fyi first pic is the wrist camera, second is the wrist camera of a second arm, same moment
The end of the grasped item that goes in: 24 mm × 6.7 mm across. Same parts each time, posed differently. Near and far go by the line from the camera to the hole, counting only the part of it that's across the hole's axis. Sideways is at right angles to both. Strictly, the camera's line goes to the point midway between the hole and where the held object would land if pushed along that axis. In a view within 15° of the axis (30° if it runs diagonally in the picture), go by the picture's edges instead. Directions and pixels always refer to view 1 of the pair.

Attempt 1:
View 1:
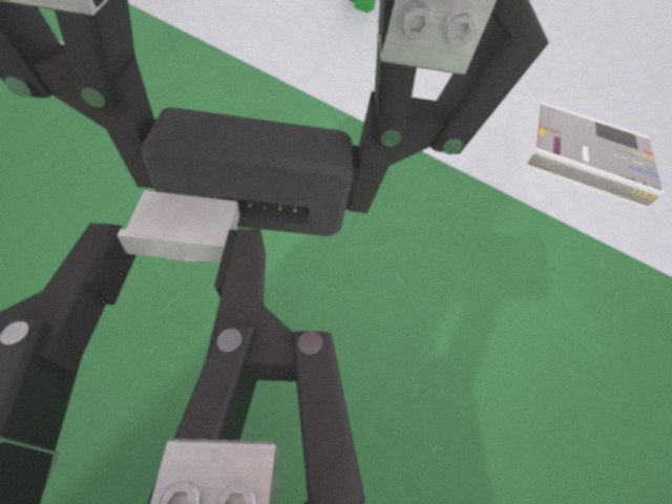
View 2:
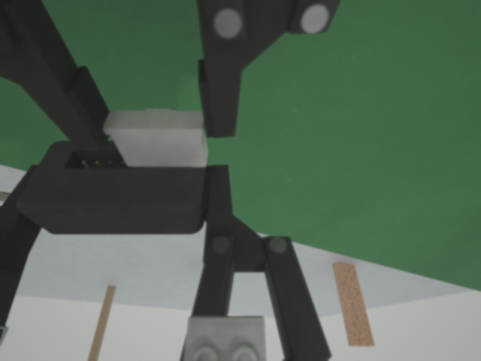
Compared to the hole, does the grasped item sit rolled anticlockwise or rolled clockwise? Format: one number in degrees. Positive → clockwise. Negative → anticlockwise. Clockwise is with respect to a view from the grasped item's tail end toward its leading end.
0
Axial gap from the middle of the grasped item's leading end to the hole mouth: 0.2 mm

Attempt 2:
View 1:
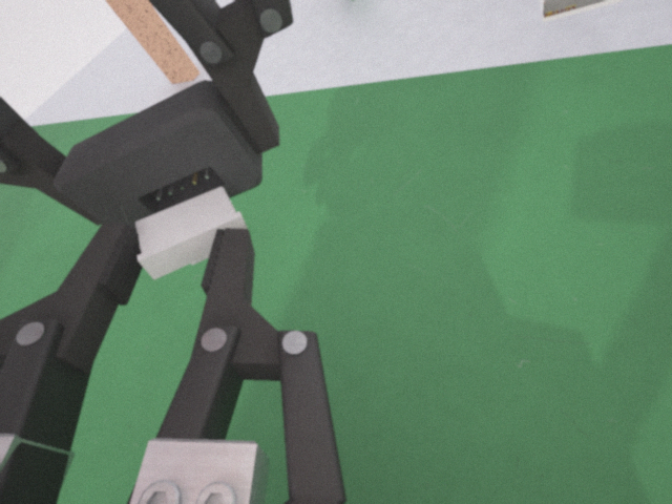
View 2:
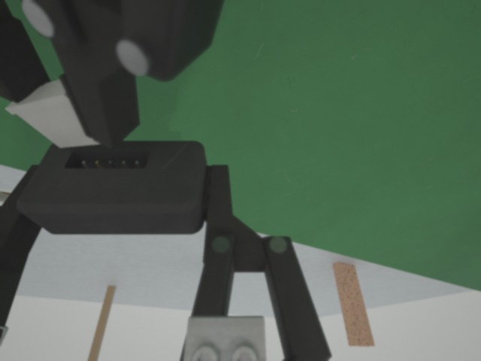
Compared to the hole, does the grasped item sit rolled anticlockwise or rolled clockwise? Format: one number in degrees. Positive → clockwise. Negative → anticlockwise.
15
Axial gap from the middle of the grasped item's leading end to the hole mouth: 8.3 mm

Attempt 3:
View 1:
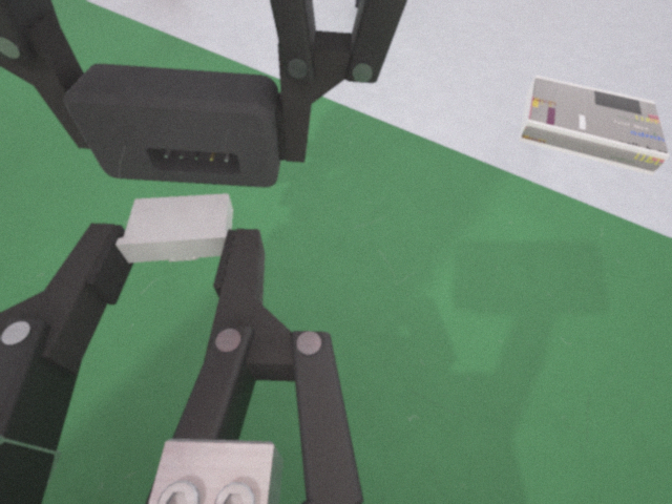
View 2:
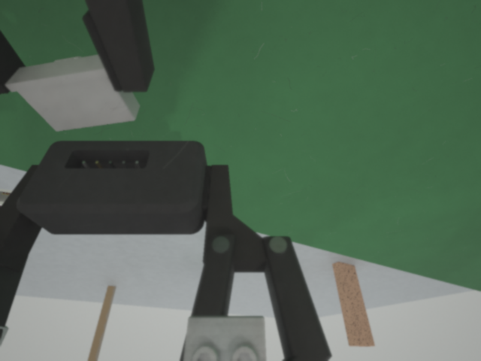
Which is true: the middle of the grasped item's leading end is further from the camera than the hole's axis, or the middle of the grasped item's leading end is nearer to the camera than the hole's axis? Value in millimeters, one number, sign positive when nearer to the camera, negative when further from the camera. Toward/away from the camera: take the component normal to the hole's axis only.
-4.7
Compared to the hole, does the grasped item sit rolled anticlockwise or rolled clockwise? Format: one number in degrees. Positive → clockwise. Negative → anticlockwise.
-1
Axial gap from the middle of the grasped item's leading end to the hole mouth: 11.7 mm

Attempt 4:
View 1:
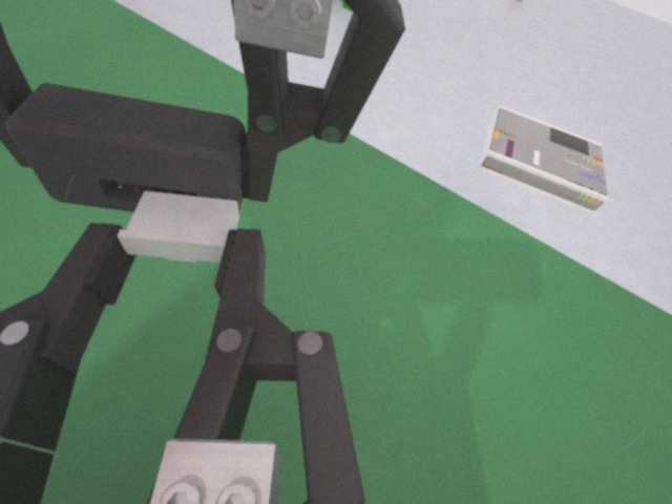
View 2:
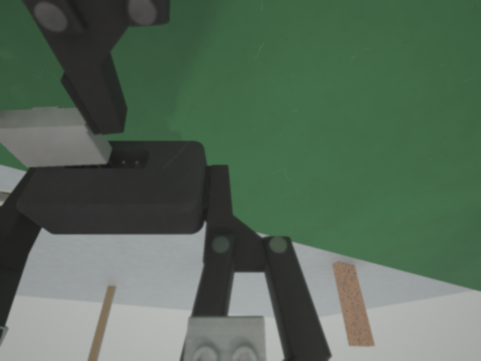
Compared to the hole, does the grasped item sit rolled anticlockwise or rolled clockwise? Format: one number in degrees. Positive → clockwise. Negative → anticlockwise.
-3
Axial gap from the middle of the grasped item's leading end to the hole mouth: 0.8 mm
